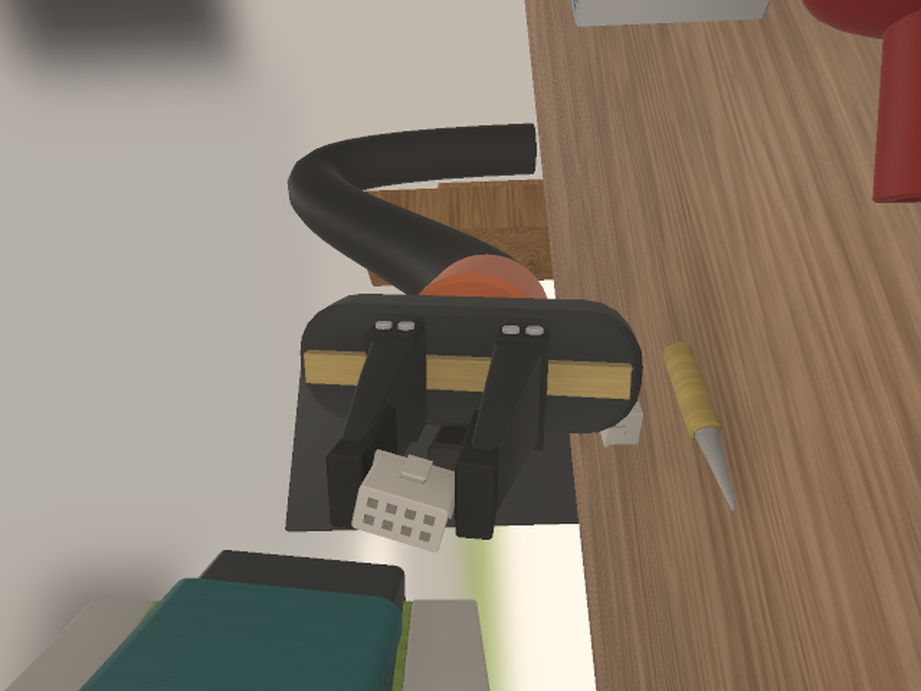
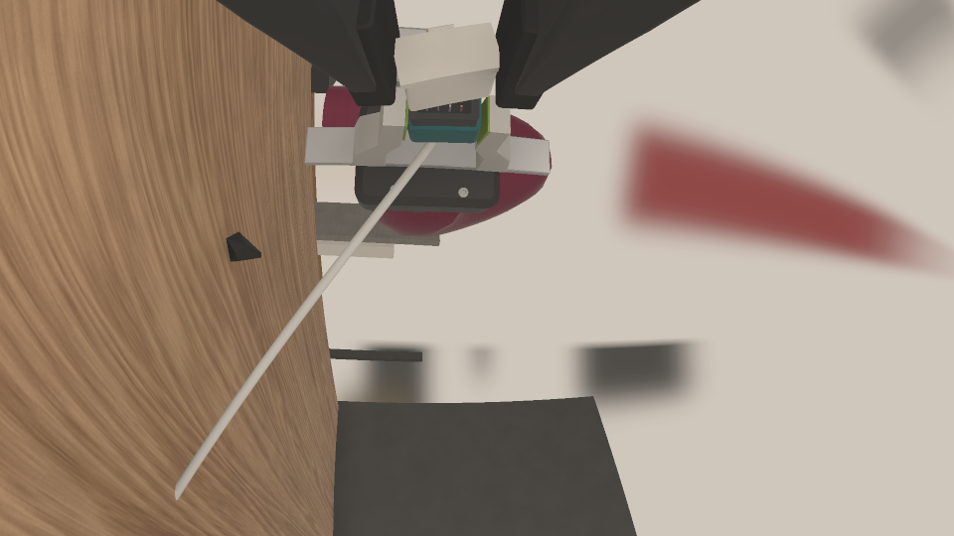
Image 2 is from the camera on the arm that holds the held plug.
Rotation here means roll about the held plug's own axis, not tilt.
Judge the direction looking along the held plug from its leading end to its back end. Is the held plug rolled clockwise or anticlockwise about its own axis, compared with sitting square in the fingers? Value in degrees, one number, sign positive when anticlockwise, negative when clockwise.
-14
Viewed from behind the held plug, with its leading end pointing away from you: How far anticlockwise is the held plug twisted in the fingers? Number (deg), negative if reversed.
14
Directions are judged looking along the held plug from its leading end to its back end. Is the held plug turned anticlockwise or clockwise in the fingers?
Clockwise
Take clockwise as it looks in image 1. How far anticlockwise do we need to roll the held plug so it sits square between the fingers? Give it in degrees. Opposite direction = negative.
14
